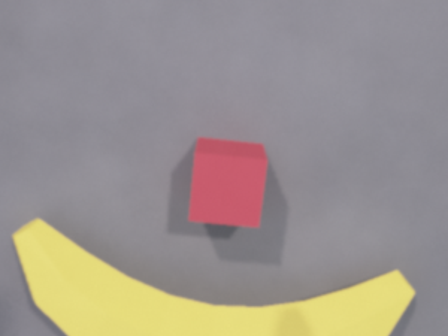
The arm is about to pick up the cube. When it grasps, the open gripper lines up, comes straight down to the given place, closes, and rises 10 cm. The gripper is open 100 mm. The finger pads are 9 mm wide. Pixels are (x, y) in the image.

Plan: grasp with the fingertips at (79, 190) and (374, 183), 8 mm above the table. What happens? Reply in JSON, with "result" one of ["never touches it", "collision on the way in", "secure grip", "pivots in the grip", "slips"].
{"result": "secure grip"}
